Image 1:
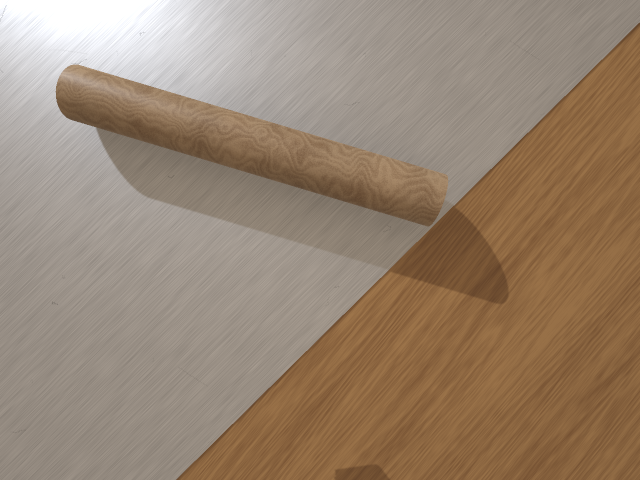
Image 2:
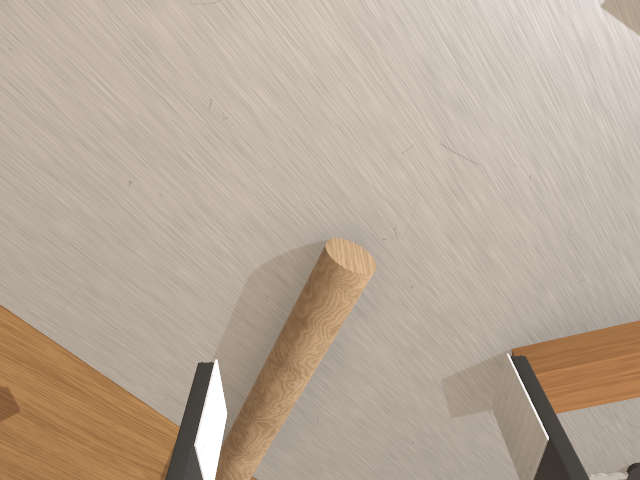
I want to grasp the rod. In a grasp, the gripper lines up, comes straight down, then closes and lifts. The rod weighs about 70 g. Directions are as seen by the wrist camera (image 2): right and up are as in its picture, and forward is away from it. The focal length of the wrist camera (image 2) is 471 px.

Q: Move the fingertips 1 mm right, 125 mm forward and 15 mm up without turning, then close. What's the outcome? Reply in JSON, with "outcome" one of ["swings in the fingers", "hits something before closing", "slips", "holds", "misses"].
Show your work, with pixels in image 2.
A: Open fingertips: (272, 286) and (411, 283)
Their height above the table: 5 mm
Way in: clear.
The fingers overlap it by 22 mm from their tips.
Width at the pads: 41 mm
Once gripped, the pads press on it head-on.
Weight: about 70 g
Center of mass: (281, 380), 70 mm horizontally from the middle of where it's gripped
The pads can hold that.
Answer: {"outcome": "holds"}

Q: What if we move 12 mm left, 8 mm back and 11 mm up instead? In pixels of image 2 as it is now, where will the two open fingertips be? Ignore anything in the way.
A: (170, 354) and (463, 348)

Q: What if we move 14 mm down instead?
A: (222, 438) and (498, 432)

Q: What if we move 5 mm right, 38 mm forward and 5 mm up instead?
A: (257, 339) and (470, 335)

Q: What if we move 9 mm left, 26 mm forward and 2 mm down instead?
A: (212, 367) and (442, 363)
